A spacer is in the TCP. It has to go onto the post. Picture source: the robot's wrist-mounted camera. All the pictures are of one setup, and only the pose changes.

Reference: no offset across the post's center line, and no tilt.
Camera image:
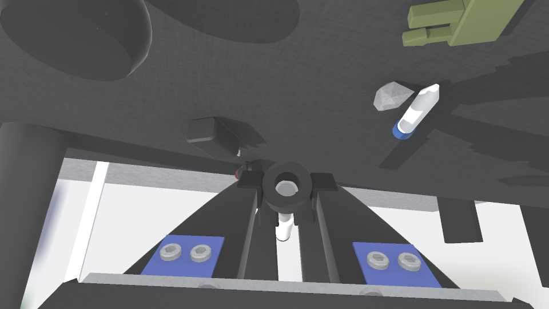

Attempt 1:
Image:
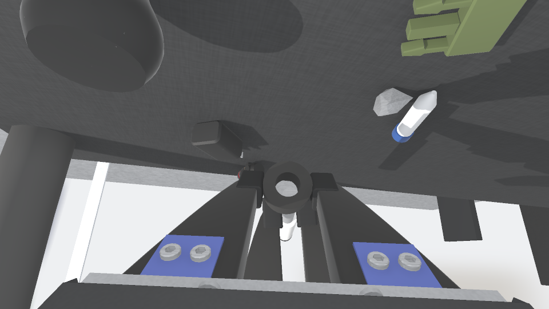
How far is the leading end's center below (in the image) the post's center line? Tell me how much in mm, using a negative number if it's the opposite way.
0

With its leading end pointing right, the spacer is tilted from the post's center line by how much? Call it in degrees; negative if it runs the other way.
-3
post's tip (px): (290, 195)
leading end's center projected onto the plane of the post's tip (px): (285, 195)
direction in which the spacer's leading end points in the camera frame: [-0.03, 0.39, 0.92]

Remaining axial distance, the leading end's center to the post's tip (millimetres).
Hard to tell from nearly end-on: about 0 to 11 mm. A look from the side would help.

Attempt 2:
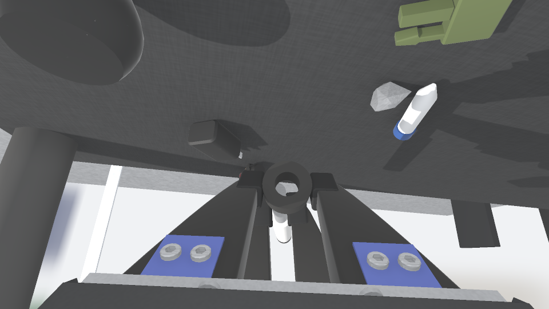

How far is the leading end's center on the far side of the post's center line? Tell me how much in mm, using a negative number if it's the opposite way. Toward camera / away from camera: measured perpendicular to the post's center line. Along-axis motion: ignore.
-1

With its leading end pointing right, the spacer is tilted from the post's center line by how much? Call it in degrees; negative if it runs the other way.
-2
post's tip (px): (276, 191)
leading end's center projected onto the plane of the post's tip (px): (286, 191)
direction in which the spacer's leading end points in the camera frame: [0.02, 0.40, 0.92]
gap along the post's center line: 1 mm

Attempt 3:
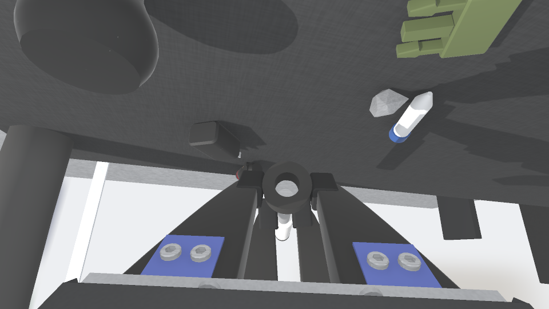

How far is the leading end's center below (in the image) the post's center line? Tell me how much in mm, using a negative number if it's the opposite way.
-1

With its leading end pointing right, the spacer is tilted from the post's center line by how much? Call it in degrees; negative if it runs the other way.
0
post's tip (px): (285, 197)
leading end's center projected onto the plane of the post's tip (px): (286, 196)
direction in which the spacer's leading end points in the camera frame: [0.02, 0.38, 0.92]

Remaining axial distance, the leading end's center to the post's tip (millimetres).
Hard to tell from nearly end-on: about 0 to 12 mm. A look from the side would help.

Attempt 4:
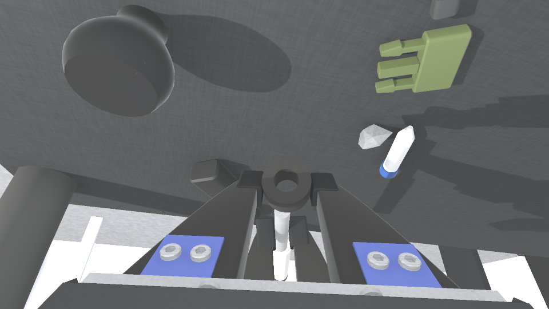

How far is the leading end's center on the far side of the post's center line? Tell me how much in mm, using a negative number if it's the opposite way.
1

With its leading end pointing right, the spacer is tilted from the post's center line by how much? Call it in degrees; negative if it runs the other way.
3
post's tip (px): (282, 210)
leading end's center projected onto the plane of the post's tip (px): (286, 209)
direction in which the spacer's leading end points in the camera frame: [0.07, 0.50, 0.86]
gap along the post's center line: 21 mm

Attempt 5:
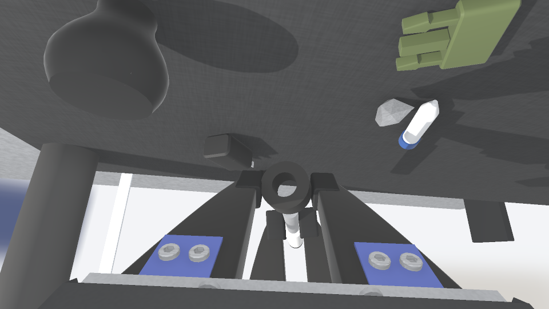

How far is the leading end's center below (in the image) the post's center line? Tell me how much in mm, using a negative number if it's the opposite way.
-5

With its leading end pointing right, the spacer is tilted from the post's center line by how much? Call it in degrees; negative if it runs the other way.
8
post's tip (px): (289, 210)
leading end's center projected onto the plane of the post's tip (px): (290, 200)
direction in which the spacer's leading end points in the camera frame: [0.23, 0.39, 0.89]

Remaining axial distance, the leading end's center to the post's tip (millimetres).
Hard to tell from nearly end-on: about 6 to 21 mm. A look from the side would help.

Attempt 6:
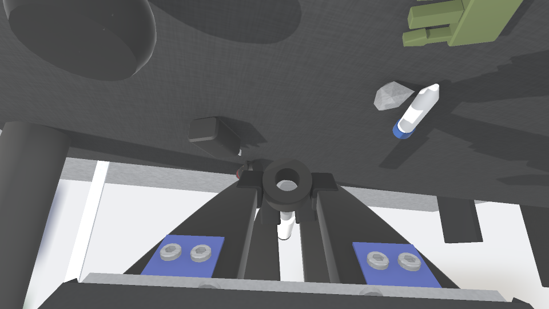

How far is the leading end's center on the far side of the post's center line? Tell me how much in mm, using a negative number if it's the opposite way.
-1
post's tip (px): (288, 189)
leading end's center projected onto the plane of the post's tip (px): (286, 191)
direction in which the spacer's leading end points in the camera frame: [0.01, 0.52, 0.85]
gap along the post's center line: 2 mm

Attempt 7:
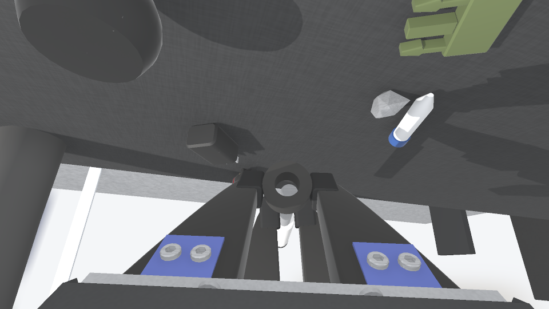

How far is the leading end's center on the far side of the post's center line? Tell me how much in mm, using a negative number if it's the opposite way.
-1

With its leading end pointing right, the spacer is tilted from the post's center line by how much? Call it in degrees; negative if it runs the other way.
1
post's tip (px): (289, 192)
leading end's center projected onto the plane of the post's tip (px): (286, 193)
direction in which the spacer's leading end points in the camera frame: [0.02, 0.40, 0.92]
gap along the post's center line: 3 mm
